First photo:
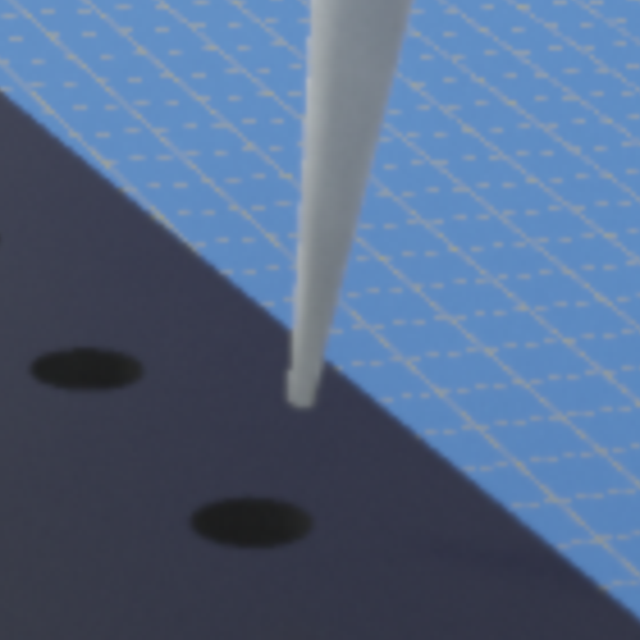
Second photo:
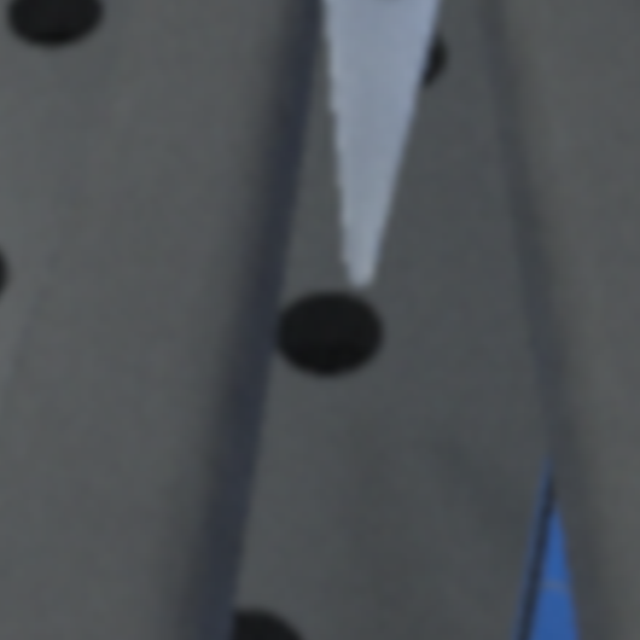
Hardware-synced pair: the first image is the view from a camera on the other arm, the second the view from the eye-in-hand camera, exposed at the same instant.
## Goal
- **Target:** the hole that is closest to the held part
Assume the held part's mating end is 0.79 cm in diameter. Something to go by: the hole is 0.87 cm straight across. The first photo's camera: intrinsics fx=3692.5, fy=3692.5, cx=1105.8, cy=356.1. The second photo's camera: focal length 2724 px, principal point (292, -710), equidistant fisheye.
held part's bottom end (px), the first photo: (301, 401)
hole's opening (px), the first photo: (251, 522)
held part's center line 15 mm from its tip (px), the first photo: (330, 206)
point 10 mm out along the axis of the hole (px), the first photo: (256, 393)
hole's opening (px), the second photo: (328, 333)
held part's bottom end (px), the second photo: (359, 275)
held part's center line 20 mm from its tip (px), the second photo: (372, 114)
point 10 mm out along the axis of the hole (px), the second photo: (325, 253)
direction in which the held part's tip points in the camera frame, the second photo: [-0.03, 0.81, 0.58]
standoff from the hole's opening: 9.5 mm
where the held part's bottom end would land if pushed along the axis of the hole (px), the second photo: (361, 350)
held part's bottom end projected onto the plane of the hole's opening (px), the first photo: (295, 523)
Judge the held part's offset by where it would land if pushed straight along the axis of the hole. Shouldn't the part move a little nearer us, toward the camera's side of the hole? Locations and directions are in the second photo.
No
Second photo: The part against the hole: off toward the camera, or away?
toward the camera
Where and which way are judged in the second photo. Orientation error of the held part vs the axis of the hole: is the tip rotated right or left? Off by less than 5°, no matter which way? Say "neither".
neither
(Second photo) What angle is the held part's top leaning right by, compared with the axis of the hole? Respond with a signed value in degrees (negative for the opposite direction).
3
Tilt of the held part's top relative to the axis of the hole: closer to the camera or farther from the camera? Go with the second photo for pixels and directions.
closer
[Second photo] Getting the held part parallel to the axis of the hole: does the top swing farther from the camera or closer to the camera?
farther
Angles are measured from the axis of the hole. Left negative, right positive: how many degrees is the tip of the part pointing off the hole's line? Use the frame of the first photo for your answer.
-5°
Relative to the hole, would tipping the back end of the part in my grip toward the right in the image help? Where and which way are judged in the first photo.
No
